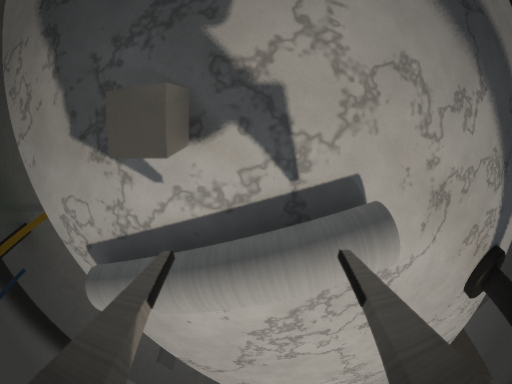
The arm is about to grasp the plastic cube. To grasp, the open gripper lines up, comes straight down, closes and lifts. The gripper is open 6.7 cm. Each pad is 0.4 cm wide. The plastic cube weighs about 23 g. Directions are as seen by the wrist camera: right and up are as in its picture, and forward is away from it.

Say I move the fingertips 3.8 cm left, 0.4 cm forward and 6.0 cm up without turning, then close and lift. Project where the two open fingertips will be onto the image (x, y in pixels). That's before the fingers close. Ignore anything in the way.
(112, 123) and (245, 109)

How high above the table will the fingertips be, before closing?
1.5 cm

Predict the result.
It's held firmly, and lifts cleanly.
